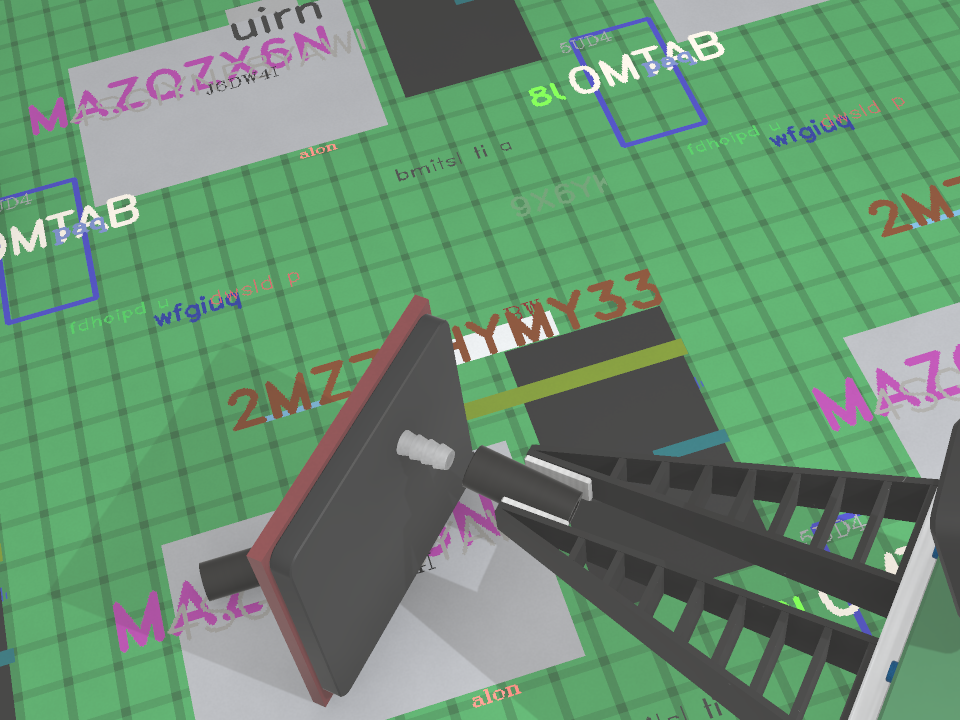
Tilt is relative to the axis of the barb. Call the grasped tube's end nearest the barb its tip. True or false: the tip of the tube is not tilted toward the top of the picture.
False
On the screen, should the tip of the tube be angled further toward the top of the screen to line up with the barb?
No
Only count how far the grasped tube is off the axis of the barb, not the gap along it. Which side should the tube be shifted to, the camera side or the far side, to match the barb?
The far side, 2.0 mm.
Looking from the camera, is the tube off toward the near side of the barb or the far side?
Near side
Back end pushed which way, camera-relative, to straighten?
Toward the camera.
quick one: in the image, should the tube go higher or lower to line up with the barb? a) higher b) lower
b
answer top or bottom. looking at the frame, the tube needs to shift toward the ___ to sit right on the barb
bottom
